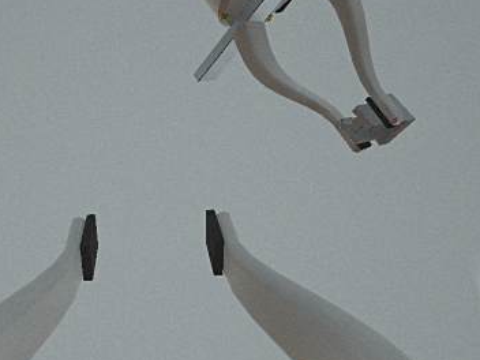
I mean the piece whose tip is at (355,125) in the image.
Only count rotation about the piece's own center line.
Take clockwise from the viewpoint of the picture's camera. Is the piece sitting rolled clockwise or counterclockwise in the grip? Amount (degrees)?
Counterclockwise, 4°

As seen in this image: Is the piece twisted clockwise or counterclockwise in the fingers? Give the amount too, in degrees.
Counterclockwise, 4°

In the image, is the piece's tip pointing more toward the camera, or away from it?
Toward
